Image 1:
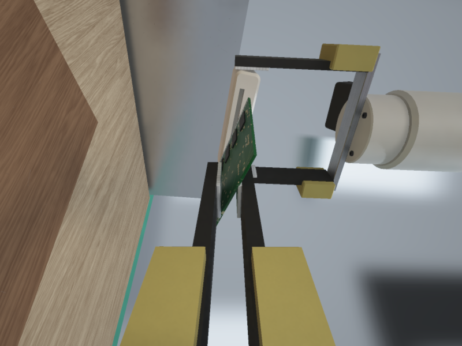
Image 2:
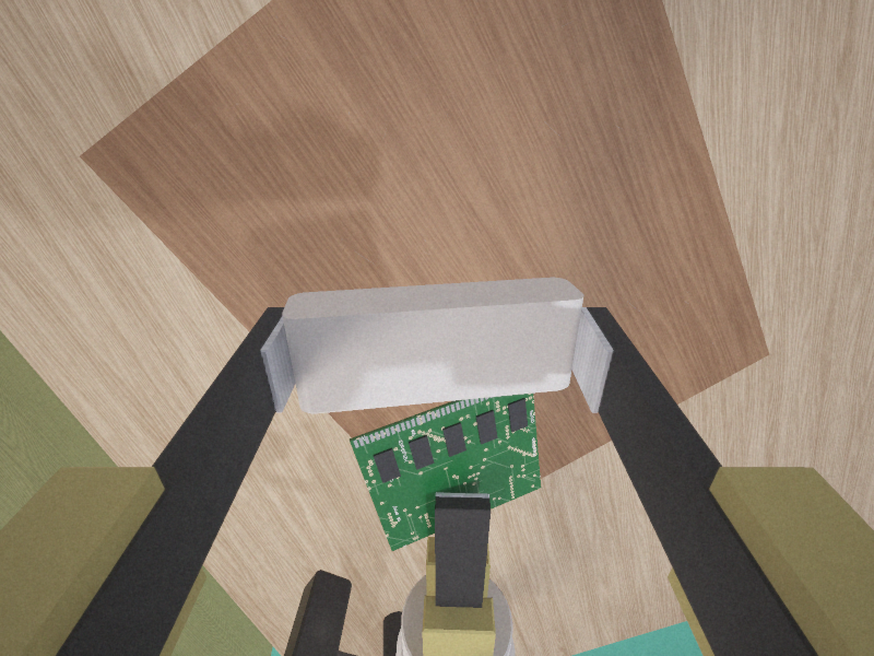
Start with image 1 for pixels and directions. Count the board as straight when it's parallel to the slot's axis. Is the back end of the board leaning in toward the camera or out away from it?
away
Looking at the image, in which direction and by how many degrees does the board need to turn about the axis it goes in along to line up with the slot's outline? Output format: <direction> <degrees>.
counterclockwise 10
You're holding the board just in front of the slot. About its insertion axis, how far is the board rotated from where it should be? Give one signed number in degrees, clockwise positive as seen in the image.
+10°
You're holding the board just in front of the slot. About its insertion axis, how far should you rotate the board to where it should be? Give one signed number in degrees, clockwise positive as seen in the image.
-10°
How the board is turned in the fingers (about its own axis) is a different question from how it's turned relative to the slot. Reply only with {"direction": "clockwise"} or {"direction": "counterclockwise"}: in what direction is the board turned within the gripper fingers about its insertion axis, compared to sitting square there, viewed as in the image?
{"direction": "clockwise"}
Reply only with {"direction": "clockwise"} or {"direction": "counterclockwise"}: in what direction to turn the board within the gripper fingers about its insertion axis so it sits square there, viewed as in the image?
{"direction": "counterclockwise"}
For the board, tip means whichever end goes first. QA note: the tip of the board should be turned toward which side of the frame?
Left
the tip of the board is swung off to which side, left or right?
right
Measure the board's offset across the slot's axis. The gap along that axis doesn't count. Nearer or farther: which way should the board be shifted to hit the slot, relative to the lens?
Farther
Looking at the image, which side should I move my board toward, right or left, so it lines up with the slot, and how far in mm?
Right, 3 mm
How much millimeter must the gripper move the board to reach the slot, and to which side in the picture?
3 mm to the right
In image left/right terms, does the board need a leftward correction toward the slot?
No
